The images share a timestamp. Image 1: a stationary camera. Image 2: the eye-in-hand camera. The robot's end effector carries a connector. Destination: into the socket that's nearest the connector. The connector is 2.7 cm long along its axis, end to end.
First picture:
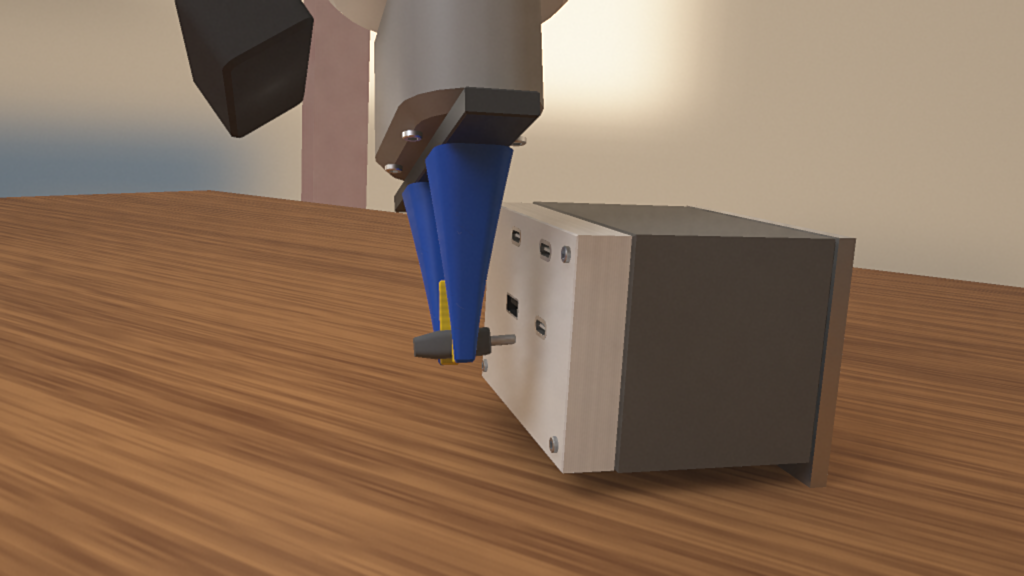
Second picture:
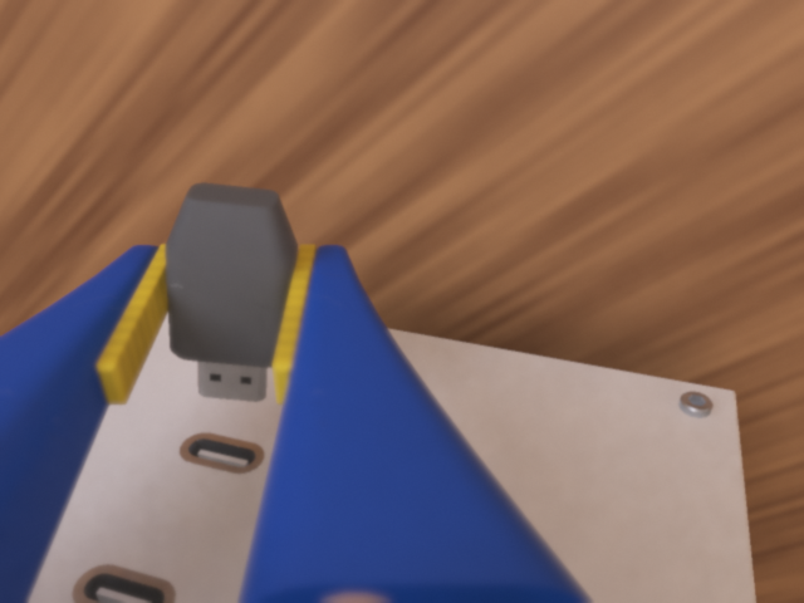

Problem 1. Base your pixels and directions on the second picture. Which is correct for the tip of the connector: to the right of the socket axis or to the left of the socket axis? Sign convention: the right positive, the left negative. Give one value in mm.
2.5

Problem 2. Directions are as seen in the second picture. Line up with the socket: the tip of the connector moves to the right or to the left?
left

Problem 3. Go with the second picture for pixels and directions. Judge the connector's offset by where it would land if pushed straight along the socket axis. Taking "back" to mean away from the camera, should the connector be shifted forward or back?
forward

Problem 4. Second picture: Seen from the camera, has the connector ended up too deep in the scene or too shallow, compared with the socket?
Too deep

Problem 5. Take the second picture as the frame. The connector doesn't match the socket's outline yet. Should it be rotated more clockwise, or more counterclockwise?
It should be rotated more clockwise.

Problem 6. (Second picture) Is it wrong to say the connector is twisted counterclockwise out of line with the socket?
No

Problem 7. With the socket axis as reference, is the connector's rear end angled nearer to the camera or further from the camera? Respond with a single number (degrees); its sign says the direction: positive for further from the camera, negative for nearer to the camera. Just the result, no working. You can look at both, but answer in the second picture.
1

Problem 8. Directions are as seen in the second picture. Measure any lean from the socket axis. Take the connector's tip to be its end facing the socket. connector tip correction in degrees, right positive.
7

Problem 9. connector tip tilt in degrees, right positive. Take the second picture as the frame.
-7

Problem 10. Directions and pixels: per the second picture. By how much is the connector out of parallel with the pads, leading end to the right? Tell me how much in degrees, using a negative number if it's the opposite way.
-7
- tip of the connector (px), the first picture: (513, 339)
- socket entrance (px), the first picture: (540, 327)
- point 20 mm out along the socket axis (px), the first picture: (467, 328)
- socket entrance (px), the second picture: (221, 452)
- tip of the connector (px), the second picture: (232, 394)
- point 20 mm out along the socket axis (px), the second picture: (197, 323)
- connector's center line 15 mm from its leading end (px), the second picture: (232, 289)
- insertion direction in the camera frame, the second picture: [0.00, 0.83, 0.56]
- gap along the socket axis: 7.0 mm
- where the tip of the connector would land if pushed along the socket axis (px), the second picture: (239, 436)
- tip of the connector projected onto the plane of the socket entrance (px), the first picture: (538, 338)

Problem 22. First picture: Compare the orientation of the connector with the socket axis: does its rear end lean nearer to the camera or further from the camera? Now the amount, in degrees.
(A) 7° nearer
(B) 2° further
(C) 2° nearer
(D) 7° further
D
